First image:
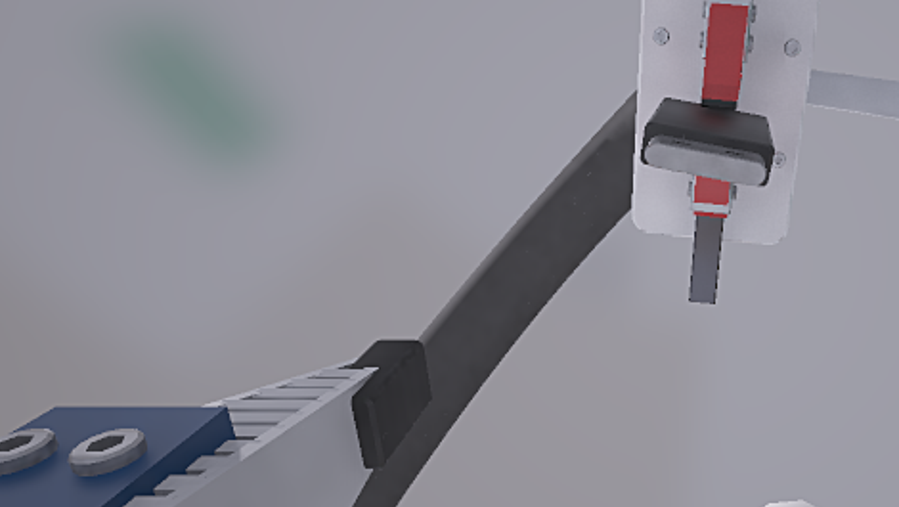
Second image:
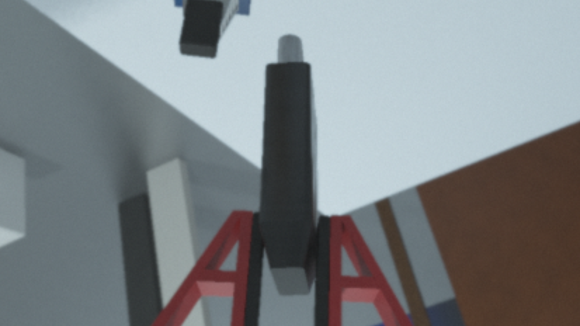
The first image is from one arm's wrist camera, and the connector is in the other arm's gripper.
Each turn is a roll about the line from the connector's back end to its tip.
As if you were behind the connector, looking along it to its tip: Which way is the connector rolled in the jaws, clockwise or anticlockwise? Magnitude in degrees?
6° anticlockwise
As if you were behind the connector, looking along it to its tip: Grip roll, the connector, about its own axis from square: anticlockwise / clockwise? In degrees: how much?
6° anticlockwise
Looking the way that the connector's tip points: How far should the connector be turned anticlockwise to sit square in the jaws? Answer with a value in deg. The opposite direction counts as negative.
-6
